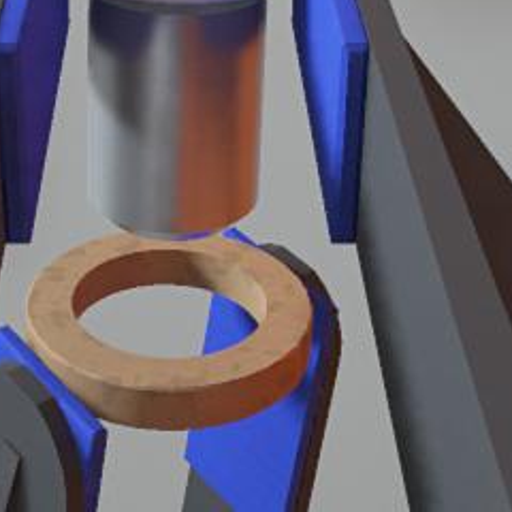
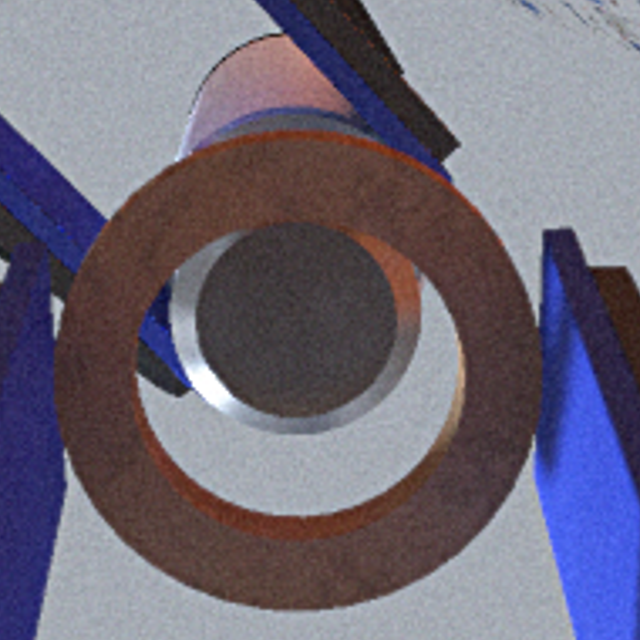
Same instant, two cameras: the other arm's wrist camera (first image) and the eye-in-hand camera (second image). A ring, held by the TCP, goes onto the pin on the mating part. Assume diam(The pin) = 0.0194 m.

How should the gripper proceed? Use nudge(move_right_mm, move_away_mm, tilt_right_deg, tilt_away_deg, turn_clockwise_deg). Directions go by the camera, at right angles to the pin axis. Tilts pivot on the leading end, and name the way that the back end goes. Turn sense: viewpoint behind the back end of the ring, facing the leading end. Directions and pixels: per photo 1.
nudge(0.1, -0.1, 0, 0, 0)
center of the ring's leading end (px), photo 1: (169, 299)
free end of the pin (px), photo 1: (172, 206)
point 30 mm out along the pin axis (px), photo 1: (166, 433)
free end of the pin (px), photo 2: (296, 321)
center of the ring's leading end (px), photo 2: (297, 364)
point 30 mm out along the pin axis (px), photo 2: (299, 440)
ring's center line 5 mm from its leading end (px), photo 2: (297, 383)
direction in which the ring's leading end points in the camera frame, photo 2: [0.02, -0.28, 0.96]
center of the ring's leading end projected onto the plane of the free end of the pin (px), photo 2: (295, 323)
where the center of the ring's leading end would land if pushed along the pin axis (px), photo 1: (171, 206)
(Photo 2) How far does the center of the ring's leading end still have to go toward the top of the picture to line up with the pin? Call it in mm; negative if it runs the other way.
0
